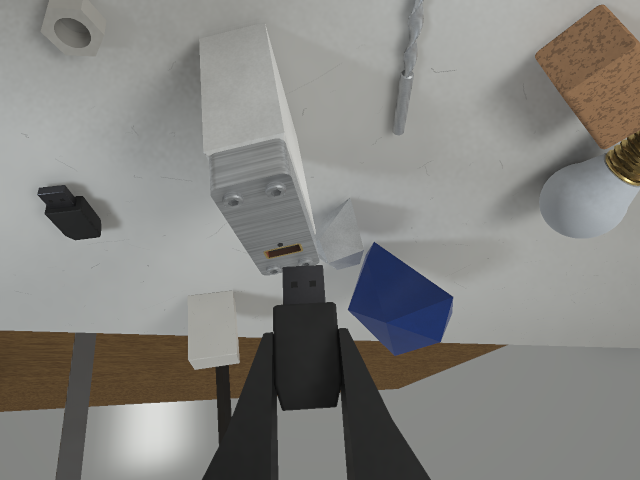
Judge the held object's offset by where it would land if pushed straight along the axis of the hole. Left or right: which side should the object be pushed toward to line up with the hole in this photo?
left

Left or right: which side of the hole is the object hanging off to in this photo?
right

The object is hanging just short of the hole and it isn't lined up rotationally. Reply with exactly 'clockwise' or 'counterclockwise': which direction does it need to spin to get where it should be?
counterclockwise

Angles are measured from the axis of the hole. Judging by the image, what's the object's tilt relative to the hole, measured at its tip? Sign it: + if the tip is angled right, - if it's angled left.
6°

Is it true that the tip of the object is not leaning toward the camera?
No

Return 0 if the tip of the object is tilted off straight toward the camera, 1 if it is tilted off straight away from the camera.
0

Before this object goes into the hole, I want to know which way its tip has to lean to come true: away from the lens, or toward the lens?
Away from the lens

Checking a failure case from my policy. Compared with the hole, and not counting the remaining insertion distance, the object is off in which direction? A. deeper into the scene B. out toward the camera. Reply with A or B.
B
